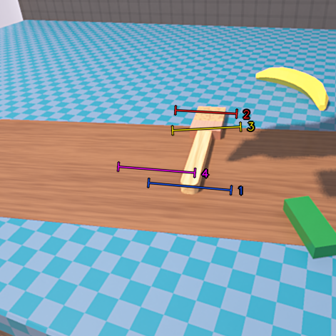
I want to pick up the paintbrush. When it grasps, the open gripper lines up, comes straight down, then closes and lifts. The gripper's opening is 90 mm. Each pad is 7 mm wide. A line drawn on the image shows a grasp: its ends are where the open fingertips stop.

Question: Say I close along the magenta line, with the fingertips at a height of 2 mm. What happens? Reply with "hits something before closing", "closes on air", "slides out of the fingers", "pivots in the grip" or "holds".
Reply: hits something before closing
